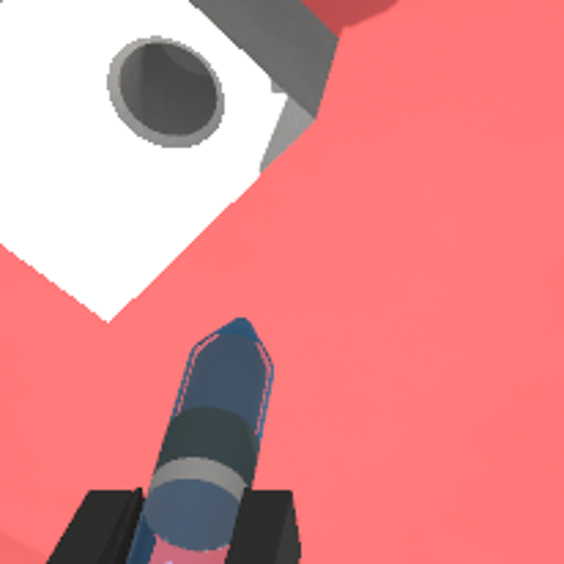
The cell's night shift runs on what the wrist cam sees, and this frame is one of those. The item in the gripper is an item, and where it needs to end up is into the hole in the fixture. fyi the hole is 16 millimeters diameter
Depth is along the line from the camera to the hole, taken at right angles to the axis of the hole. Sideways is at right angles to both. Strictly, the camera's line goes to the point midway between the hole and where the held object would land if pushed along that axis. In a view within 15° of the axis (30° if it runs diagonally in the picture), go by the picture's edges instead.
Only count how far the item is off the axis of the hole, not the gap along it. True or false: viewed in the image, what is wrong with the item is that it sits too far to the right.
True
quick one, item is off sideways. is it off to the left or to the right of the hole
to the right
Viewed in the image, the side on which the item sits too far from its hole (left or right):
Right
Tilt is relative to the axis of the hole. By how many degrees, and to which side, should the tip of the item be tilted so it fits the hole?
2° to the right
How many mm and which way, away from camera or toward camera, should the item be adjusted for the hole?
24.4 mm toward the camera.
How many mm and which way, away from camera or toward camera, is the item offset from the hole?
24.4 mm away from the camera.
